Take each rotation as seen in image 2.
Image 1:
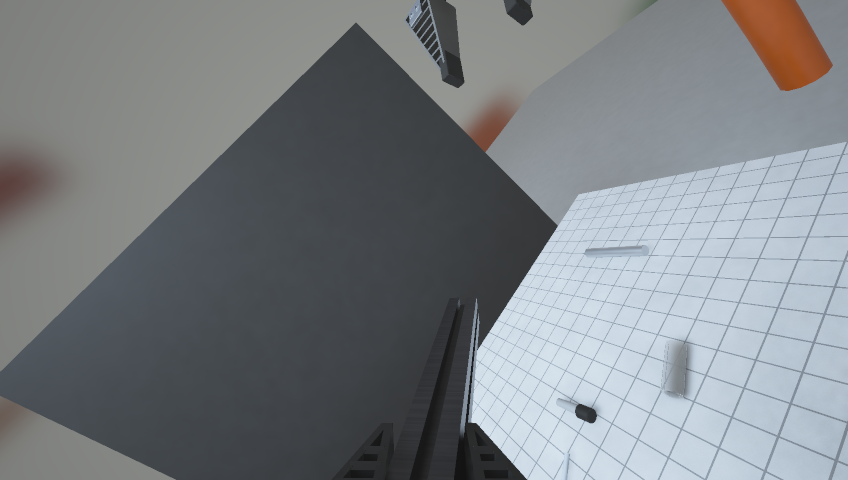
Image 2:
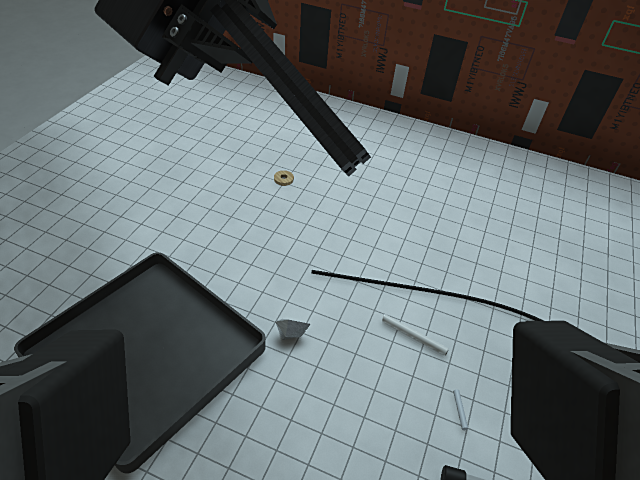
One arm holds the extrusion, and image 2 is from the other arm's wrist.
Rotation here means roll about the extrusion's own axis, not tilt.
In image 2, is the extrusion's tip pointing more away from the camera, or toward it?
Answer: Toward

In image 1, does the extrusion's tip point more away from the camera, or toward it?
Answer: Away

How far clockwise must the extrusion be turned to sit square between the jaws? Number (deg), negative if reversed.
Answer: -7

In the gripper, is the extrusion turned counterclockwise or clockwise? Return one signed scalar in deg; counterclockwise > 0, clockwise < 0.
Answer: -7
